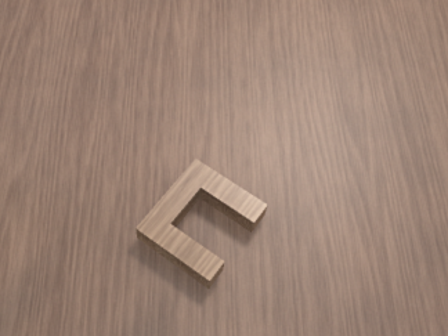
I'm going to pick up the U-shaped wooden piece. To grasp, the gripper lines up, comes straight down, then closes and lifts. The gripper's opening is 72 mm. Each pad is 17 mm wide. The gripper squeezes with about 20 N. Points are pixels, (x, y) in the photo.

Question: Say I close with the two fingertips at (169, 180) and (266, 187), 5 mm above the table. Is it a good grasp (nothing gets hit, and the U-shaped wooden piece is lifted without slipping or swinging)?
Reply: No
